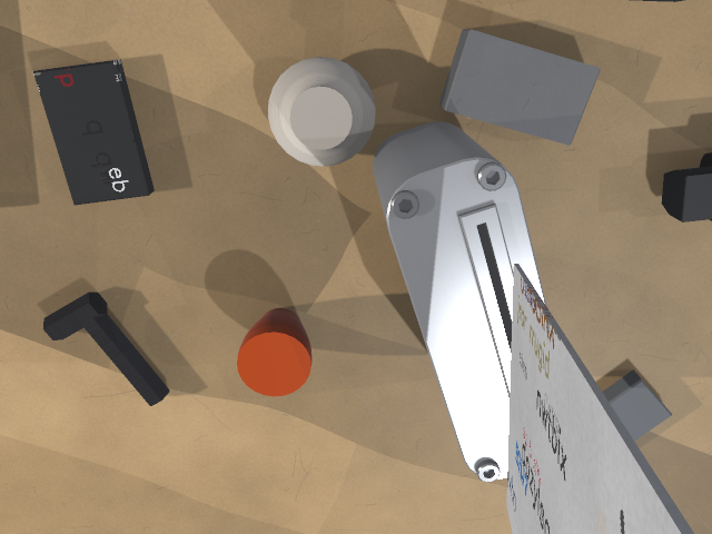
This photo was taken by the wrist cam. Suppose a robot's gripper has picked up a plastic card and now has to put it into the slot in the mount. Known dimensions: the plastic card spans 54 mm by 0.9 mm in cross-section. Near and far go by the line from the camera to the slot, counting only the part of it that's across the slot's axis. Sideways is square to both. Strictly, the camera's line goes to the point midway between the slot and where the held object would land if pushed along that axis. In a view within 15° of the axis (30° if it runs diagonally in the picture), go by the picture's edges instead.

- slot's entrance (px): (508, 325)
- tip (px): (512, 390)
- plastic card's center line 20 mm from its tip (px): (528, 440)
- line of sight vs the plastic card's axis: 26°
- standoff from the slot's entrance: 25.4 mm
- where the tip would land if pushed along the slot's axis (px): (484, 332)

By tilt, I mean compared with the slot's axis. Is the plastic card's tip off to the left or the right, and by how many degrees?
The right, 3°

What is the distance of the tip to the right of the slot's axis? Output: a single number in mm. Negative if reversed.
-6.0

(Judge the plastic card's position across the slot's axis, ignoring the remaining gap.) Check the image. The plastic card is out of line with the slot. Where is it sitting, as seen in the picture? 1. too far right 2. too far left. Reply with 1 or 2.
2

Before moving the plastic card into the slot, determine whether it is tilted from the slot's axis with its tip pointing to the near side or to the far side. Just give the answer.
far side

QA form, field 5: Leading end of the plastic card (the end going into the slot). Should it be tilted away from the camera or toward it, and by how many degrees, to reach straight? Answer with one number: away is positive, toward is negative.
-11°

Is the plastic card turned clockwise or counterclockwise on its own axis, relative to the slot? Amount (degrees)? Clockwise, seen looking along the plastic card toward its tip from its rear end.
16° clockwise

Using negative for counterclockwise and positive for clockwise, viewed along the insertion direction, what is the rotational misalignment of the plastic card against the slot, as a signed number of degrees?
+16°
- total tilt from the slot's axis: 11°
